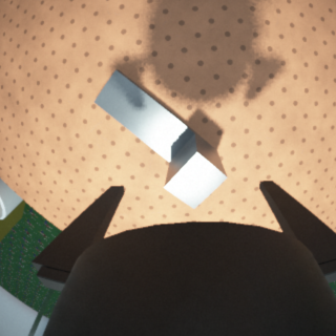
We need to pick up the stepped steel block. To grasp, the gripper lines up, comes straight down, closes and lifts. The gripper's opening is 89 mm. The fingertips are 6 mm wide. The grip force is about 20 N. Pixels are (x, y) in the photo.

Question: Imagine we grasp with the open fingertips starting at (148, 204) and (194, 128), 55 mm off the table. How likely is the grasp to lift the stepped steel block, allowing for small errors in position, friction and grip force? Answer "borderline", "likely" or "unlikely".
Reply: unlikely
